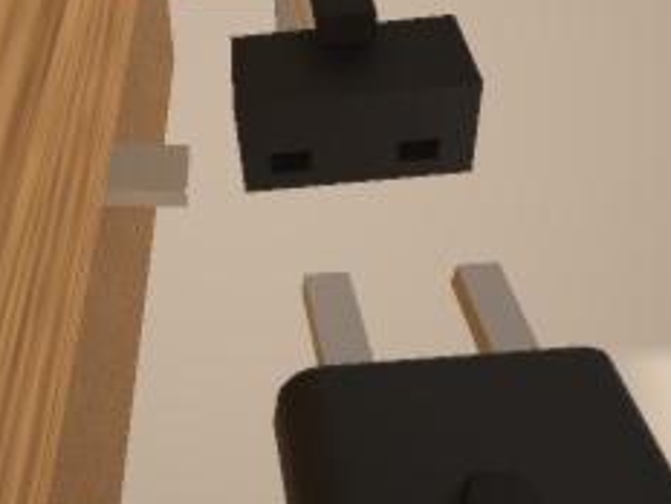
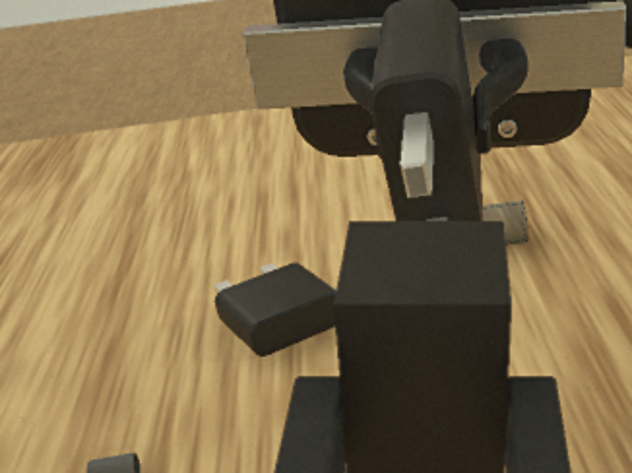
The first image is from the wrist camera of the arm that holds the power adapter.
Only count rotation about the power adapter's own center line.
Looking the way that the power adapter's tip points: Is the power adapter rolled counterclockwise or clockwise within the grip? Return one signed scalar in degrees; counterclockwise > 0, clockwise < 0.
-5
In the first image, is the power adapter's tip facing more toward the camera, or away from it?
away
